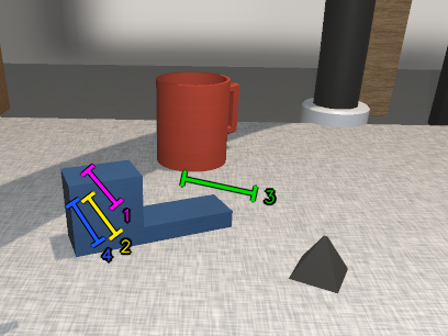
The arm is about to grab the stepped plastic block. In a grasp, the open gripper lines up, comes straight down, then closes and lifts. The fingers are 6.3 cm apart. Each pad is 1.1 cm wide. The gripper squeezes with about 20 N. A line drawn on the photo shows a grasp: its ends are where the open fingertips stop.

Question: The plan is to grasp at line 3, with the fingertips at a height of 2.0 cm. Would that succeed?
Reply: No.
